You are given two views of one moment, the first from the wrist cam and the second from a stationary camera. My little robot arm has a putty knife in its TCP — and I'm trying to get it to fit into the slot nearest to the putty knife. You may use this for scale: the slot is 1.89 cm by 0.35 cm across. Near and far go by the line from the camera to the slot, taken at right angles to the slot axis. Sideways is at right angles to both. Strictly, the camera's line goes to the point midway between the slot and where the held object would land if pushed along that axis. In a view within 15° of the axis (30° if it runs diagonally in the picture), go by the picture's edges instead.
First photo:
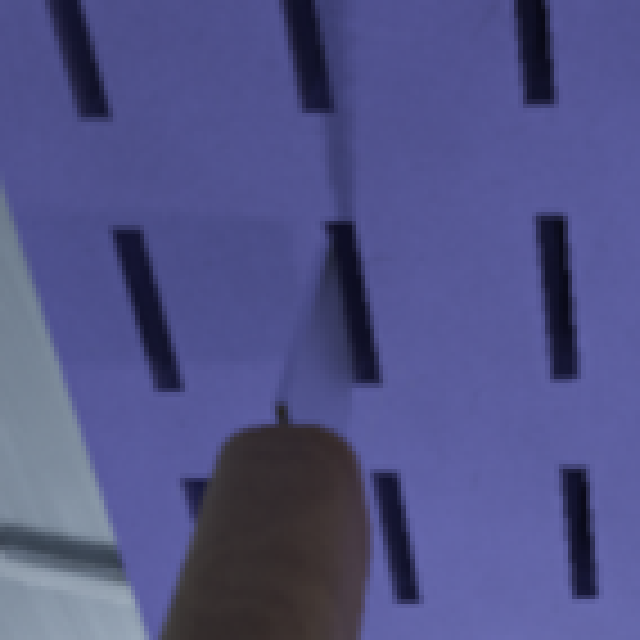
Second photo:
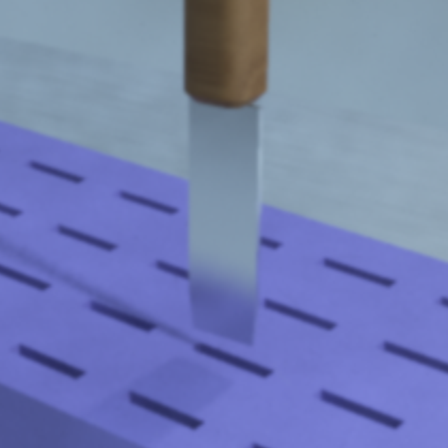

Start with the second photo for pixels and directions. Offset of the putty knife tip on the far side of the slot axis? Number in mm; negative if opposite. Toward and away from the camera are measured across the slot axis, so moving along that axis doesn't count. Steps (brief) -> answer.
The second photo: tip at (223, 336), slot at (231, 359)
The first photo: tip at (339, 307), slot at (353, 306)
Let g be the gap along the axis, d the offset away from the second photo's camera, and s the offset to the right in the second photo
s ≈ -1.9 mm
In the second photo it looks 4.6 mm out along the axis: 0.85 g + 0.52 d = 4.6
In the first photo it looks 0.7 mm out along the axis: 0.42 g - 0.8 d + 0.42 s = 0.7
Solving: g = 5.0 mm, d = 0.7 mm
Answer: 0.7
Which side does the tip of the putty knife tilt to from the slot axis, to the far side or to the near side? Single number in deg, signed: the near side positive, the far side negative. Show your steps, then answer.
Tip at (223, 336)
50 mm back along its center line: (225, 93)
If it were straight, that would be at (228, 103)
The difference has a component of 10.7 px to the far side
At about 2.08 px/mm, that's 10.7 / 2.08 = 5.1 mm
Its back end leans asin(5.1 / 50) = 6° that way, so its tip points to the near side
Answer: 6
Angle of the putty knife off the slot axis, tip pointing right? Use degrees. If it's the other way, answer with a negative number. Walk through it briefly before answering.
Tip at (223, 336)
50 mm back along its center line: (225, 93)
If it were straight, that would be at (228, 103)
The difference has a component of 3.5 px left
At about 5.41 px/mm, that's 3.5 / 5.41 = 0.6 mm
Its back end leans asin(0.6 / 50) = 1° that way, so its tip points right
Answer: 1
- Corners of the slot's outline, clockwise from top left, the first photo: (322, 221), (354, 220), (383, 385), (353, 386)
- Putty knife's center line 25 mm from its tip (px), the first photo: (320, 393)
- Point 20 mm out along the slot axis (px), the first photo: (328, 385)
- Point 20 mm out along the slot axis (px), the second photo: (234, 273)
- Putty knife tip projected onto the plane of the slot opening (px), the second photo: (222, 357)
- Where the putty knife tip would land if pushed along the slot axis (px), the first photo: (346, 289)
